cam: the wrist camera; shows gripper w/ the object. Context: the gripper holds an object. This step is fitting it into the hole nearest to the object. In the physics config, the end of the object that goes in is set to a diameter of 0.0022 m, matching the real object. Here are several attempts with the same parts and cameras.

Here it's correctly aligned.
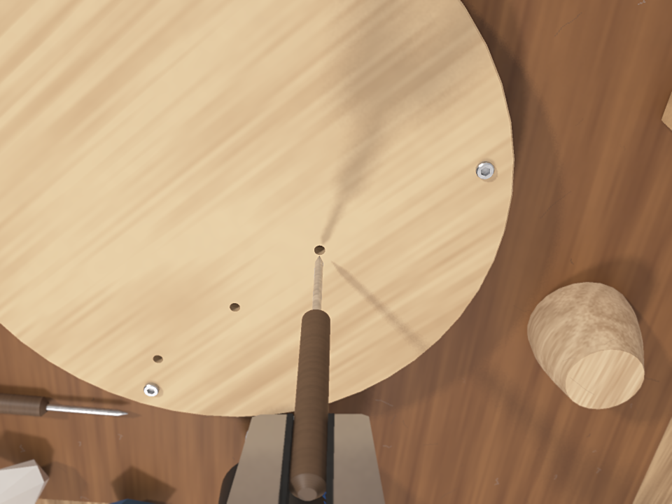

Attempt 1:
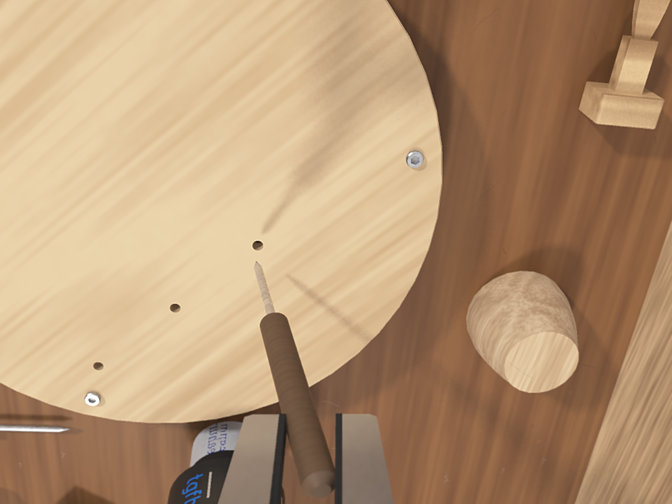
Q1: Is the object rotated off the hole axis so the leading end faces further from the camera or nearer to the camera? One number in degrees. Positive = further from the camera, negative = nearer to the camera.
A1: -1
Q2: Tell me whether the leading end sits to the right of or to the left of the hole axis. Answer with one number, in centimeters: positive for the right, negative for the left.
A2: -0.03
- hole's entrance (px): (257, 245)
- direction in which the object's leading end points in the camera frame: [-0.24, -0.50, 0.83]

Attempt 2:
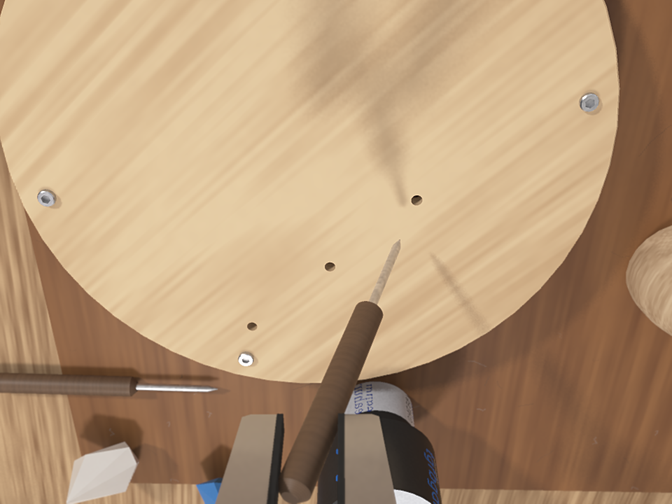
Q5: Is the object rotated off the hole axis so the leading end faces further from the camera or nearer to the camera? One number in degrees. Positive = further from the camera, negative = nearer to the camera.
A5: -3
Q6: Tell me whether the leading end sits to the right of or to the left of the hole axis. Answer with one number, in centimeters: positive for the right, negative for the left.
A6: -0.60
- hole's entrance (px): (416, 200)
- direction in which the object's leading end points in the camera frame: [0.31, -0.59, 0.74]

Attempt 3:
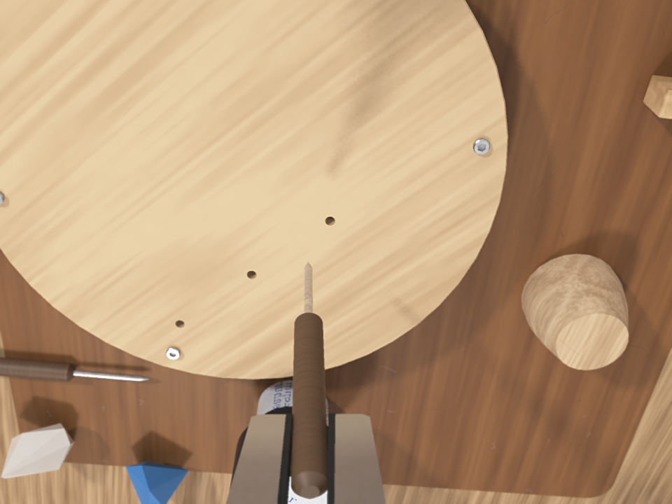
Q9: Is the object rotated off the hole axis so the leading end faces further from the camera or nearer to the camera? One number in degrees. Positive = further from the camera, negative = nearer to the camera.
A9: 2
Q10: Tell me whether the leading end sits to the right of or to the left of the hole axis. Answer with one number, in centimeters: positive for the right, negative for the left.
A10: -0.56
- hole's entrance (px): (330, 221)
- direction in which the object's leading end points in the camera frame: [-0.04, -0.50, 0.87]

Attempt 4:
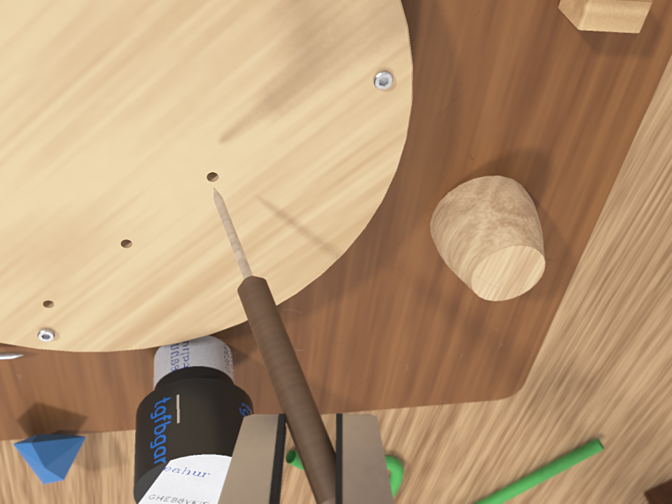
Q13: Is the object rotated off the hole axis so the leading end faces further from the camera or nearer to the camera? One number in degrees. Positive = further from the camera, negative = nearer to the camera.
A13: -14
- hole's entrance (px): (212, 177)
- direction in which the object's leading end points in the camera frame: [-0.37, -0.79, 0.49]
